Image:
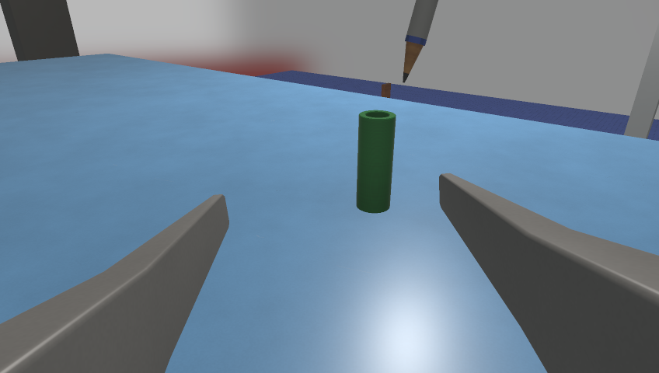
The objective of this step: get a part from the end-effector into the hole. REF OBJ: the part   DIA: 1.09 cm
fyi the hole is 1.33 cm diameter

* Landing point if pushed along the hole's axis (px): (401, 113)
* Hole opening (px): (377, 114)
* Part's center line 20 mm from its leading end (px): (414, 44)
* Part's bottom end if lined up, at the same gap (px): (378, 83)
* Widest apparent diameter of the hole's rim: 24 px
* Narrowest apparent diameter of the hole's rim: 6 px
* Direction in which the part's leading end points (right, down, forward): [-0.23, 0.92, 0.33]
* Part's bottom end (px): (403, 82)
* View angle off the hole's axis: 76°
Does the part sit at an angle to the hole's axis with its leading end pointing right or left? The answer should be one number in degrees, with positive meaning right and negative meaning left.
-12
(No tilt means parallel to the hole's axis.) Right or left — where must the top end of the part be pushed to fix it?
It must be pushed to the left.
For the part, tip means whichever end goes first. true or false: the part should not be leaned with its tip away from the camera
false
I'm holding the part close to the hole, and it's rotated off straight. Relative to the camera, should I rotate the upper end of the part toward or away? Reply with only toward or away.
toward
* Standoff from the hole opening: 0.017 m
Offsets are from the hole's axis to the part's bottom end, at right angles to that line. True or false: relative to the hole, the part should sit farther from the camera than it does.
False
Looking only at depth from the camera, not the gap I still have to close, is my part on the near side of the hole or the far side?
It's on the far side.
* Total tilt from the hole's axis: 14°
